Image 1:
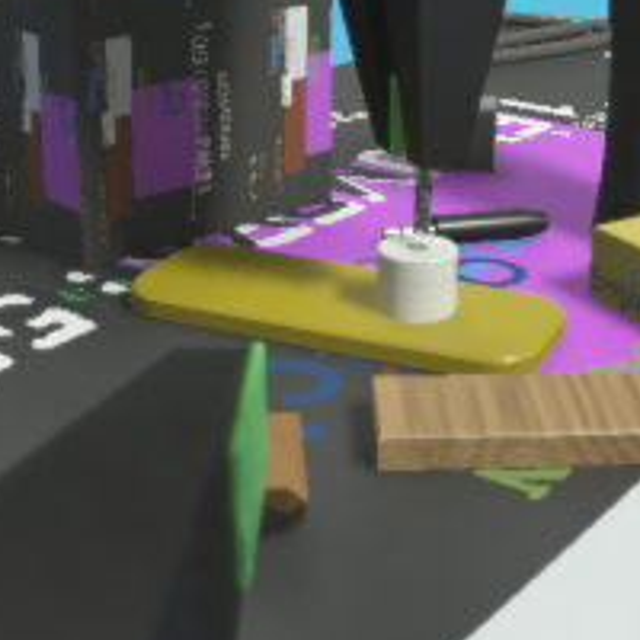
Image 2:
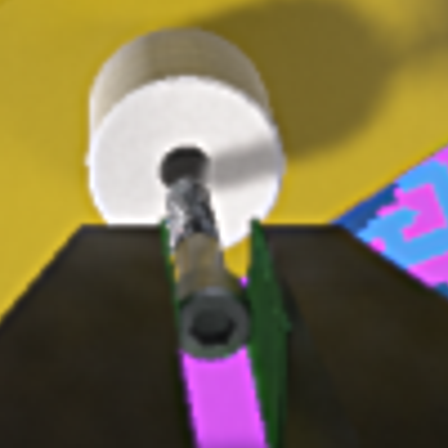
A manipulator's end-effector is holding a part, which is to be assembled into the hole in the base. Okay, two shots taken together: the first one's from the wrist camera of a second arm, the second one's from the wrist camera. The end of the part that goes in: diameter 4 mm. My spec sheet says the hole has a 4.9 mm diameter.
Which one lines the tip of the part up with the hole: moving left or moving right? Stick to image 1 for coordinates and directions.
left
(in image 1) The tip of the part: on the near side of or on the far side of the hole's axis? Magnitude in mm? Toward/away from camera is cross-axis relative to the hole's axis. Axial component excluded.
0.5 mm to the far side
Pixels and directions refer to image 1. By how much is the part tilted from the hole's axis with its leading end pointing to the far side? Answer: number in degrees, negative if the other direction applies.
-1.0
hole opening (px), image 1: (417, 246)
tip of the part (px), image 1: (422, 231)
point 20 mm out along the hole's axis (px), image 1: (419, 158)
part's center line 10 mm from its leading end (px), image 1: (422, 187)
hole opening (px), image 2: (186, 170)
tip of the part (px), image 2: (187, 197)
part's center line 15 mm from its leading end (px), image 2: (203, 278)
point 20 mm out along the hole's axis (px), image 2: (202, 275)
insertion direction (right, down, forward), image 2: [0.00, -0.38, 0.93]
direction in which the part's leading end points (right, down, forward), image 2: [-0.02, -0.38, 0.93]
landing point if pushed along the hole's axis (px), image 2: (185, 182)
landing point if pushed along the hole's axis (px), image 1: (421, 246)
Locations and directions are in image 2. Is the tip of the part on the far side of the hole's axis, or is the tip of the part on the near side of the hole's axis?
far side
